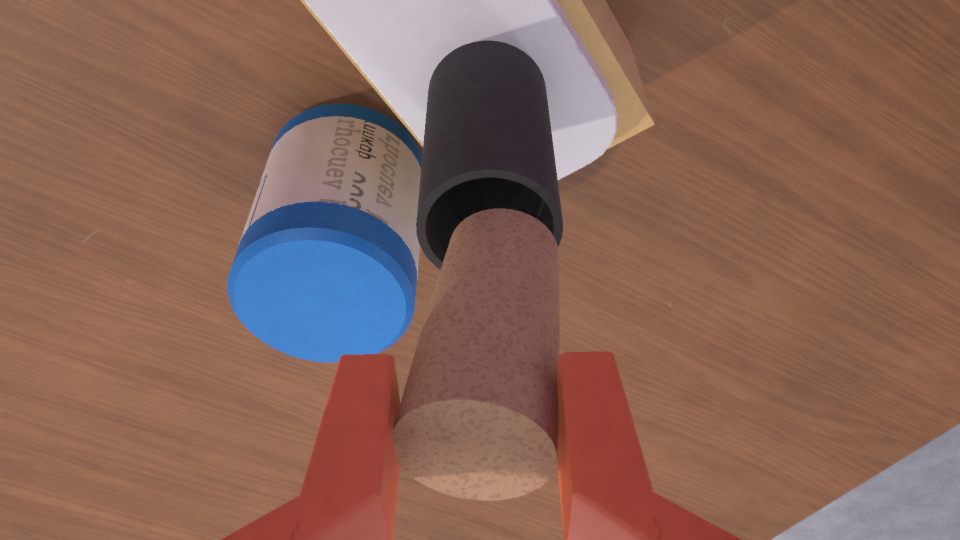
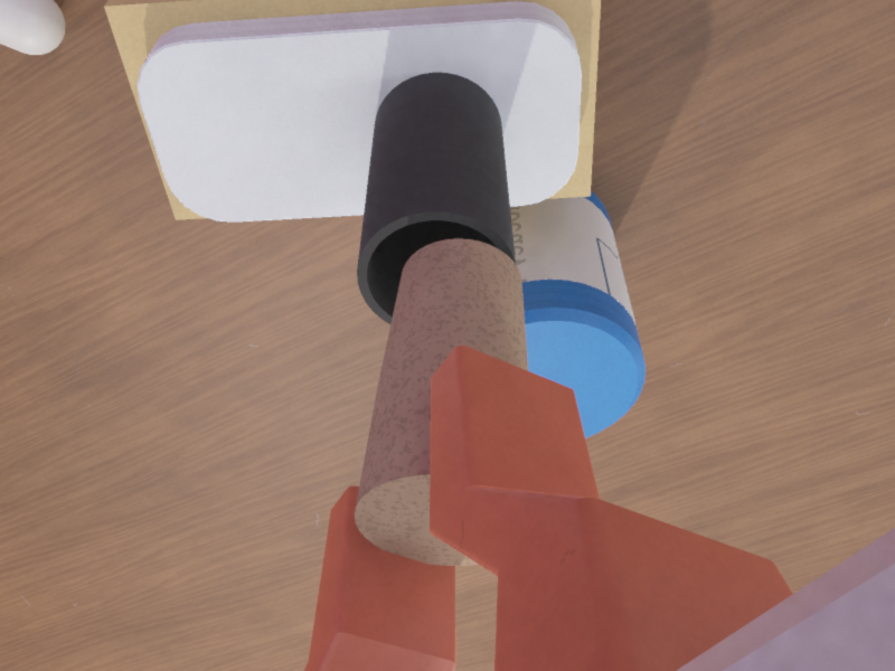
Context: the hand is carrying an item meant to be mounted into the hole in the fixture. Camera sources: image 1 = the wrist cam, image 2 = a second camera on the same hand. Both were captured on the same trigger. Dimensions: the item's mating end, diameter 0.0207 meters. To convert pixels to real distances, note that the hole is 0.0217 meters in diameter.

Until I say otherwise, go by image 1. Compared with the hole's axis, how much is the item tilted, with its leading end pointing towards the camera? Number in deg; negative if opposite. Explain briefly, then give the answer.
If it were straight, the item would be seen about 41° from end-on
It's seen about 41° from end-on
Its tail end leans 41 - 41 = 0°
=> 0

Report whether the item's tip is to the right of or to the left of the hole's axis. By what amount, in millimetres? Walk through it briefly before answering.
Leading end at (503, 252), hole at (489, 230)
Gap along the axis ≈ 2.2 mm
Pushed straight in, it lands at (503, 244)
Its miss has a component of 13.4 px to the right
Scale that way ≈ 5.9 px/mm
Offset = 13.4 / 5.9 = 2.3 mm
=> 2.3 mm right

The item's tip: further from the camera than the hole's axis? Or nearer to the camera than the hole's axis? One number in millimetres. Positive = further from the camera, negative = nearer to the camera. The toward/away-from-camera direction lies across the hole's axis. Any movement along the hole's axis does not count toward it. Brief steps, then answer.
Image 1: leading end at (503, 252), hole at (489, 230)
Image 2: leading end at (461, 283), hole at (436, 278)
Let g be the gap along the axis, d the offset away from image 1's camera, and s the offset to the right in image 1
s ≈ 2.3 mm
In image 1 it looks 3.7 mm out along the axis: 0.63 g + 0.78 d - 0.01 s = 3.7
In image 2 it looks 3.7 mm across the axis (right is positive): 0.89 d + 0.45 s = 3.7
Solving: g = 2.2 mm, d = 3.0 mm
=> +3.0

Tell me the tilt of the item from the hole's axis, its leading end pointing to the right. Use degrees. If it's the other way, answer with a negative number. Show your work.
Leading end at (503, 252)
30 mm back along its center line: (482, 388)
If it were straight, that would be at (508, 390)
The difference has a component of 25.8 px to the left
At about 7.09 px/mm, that's 25.8 / 7.09 = 3.6 mm
Its tail end leans asin(3.6 / 30) = 7° that way, so its leading end points to the right
=> +7

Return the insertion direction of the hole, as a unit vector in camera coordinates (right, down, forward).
[0.00, -0.67, 0.74]

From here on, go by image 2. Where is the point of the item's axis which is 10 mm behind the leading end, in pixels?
(457, 332)

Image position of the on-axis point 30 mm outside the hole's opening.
(435, 423)

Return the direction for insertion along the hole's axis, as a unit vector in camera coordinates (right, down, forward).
[0.00, -0.67, 0.74]

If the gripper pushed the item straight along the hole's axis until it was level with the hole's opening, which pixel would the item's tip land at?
(461, 275)

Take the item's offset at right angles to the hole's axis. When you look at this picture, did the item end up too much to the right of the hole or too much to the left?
right

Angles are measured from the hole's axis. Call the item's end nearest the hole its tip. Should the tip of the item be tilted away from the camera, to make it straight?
Yes

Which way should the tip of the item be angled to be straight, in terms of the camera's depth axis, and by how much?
Away from the camera, 6°
